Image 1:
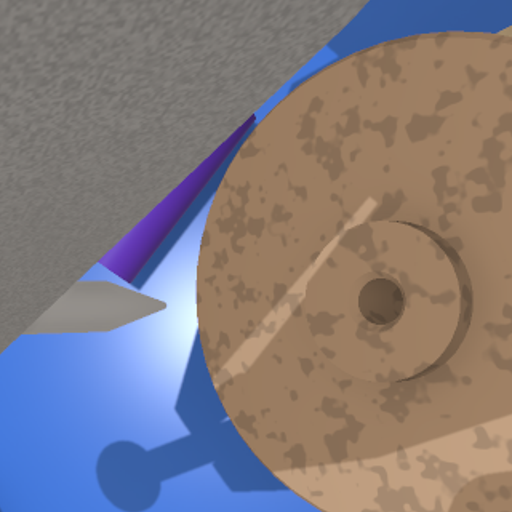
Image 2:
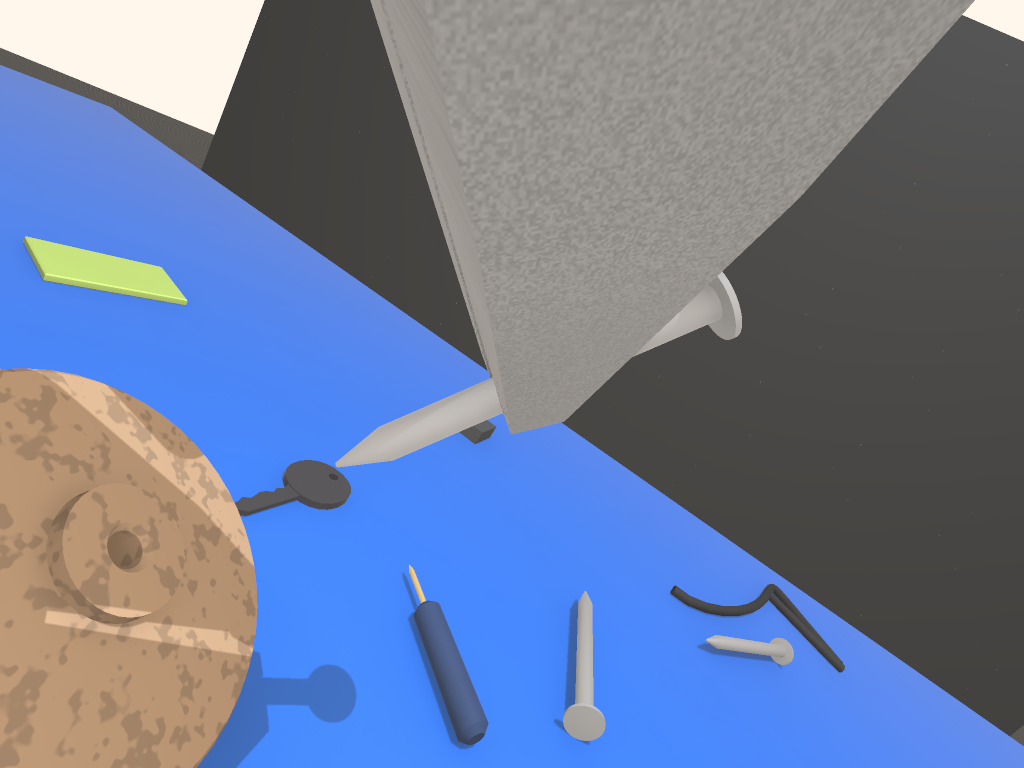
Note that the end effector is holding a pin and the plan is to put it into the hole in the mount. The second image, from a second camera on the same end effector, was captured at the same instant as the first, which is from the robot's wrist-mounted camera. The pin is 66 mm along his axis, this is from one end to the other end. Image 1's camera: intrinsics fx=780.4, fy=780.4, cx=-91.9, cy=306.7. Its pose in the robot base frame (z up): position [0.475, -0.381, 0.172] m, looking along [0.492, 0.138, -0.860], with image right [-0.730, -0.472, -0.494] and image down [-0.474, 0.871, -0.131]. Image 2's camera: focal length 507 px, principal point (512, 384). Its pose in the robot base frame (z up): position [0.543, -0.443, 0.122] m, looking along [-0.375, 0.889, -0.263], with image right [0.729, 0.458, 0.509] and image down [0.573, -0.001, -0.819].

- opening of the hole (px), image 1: (375, 301)
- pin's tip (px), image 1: (164, 305)
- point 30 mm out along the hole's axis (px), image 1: (214, 303)
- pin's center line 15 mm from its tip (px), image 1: (61, 307)
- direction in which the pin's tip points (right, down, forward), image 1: [0.91, -0.01, 0.41]
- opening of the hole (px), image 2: (130, 547)
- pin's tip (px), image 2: (336, 465)
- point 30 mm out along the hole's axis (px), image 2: (294, 475)
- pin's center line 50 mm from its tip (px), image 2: (622, 341)
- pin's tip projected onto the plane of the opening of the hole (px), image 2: (134, 552)
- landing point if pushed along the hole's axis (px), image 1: (367, 302)
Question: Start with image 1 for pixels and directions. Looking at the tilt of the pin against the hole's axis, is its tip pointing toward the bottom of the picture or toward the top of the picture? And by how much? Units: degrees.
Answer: 0°
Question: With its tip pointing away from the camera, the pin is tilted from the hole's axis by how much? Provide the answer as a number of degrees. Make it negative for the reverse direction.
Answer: 0
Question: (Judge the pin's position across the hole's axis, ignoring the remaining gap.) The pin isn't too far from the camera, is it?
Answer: Yes, it is.
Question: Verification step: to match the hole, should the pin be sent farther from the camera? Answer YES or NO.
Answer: NO
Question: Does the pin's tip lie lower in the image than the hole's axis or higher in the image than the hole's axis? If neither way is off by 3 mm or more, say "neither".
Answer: neither
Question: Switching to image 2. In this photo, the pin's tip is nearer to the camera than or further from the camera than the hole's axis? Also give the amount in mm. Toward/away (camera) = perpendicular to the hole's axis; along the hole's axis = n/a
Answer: further, 0.3 mm
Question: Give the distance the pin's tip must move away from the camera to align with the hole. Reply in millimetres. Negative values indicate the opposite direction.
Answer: -0.3
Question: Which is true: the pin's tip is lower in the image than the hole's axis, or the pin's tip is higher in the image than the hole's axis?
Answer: lower
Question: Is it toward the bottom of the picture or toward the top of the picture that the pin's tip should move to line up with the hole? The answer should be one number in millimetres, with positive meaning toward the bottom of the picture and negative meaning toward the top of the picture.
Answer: -1.1
